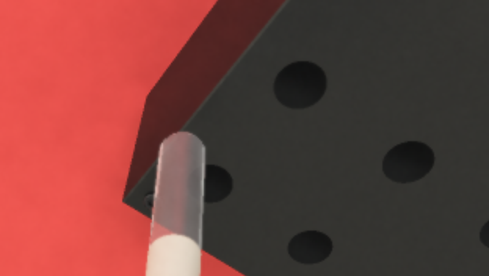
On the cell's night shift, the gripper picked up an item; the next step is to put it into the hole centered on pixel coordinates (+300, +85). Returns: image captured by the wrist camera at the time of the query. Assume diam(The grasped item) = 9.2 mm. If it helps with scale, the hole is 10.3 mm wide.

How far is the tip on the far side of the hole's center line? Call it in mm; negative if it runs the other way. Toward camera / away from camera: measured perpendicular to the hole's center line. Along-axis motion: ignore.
+8.3
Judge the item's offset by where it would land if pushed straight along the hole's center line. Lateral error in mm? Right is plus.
-22.2 mm
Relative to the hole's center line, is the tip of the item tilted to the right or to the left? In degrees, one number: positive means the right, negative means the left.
-3
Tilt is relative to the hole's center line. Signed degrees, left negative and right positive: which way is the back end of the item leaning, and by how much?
+3°
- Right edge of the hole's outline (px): (326, 86)
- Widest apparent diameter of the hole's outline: 54 px
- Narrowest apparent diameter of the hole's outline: 47 px
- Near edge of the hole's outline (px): (303, 60)
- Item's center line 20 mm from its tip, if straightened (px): (172, 211)
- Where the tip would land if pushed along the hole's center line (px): (187, 119)
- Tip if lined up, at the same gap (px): (300, 116)
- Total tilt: 3°
